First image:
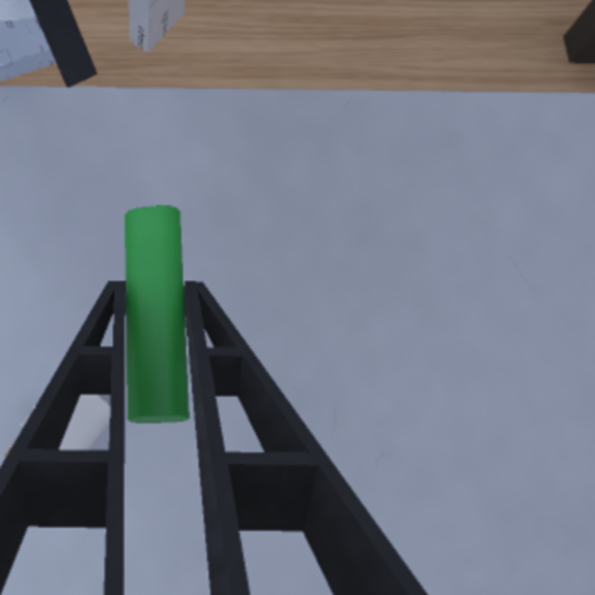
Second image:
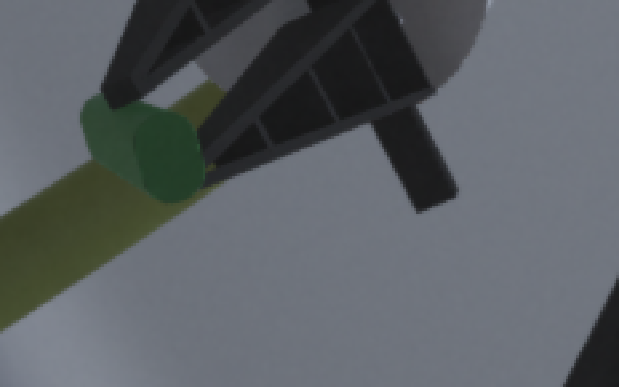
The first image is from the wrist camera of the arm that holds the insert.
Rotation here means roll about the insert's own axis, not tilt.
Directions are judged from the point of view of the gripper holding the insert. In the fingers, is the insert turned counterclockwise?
yes

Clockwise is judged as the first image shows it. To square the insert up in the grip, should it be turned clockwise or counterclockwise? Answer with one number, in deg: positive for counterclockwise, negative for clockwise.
-13
